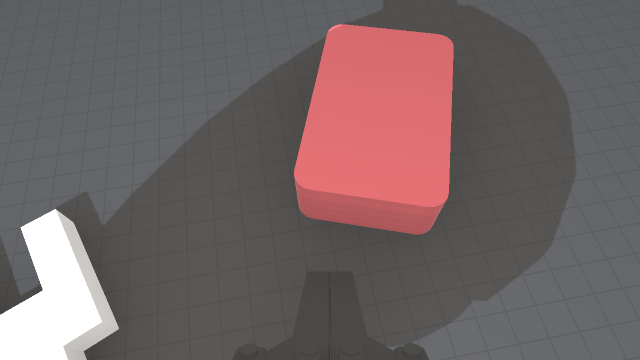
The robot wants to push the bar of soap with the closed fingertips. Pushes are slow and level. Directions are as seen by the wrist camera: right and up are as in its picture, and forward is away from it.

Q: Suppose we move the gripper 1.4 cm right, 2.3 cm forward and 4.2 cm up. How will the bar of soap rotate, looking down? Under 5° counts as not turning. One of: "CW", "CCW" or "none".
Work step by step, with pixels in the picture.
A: The push goes from [329, 295] to [361, 181].
In the picture, it goes mostly up.
The center of mass is at [377, 122].
The push's line passes through the center of mass.
Pushing up, through the center of mass, slides it with almost no turn.
Answer: none

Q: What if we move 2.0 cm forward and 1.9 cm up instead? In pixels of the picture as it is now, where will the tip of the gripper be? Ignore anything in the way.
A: [328, 235]

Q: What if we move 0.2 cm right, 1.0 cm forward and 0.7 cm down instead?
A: [335, 305]

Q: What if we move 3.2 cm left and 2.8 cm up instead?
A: [242, 220]
